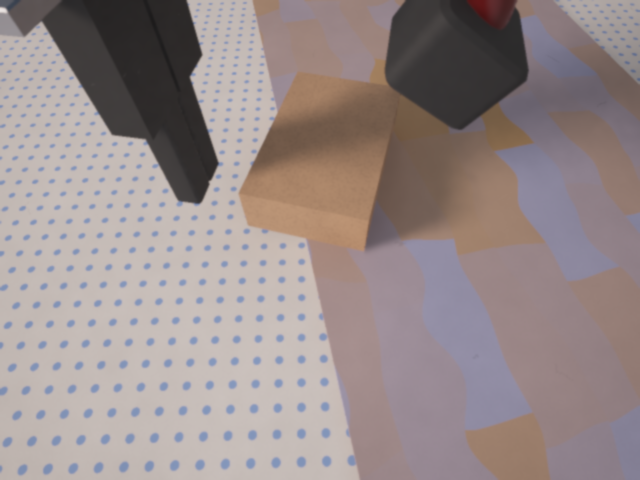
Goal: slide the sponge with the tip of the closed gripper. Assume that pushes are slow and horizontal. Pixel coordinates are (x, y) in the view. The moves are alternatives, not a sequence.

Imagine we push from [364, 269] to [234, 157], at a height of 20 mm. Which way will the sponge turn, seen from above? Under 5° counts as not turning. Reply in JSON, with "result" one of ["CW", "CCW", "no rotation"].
{"result": "CW"}

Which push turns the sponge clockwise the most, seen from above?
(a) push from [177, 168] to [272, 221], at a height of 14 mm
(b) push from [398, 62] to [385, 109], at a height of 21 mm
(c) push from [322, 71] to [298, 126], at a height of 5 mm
(b)

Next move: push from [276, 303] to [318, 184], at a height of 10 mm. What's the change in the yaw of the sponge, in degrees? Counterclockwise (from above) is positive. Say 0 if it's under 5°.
0
